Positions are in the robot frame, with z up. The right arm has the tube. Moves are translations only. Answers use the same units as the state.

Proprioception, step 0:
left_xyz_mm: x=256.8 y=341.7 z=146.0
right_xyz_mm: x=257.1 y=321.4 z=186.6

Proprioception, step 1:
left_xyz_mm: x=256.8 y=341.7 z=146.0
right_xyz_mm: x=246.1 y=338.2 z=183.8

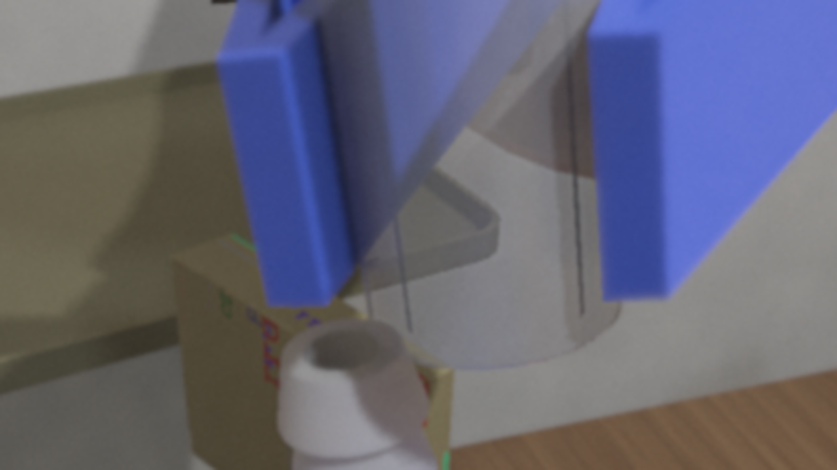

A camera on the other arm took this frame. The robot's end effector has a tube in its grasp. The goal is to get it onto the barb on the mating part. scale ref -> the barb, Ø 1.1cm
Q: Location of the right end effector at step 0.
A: x=257.1 y=321.4 z=186.6
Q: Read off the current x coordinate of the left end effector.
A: 256.8
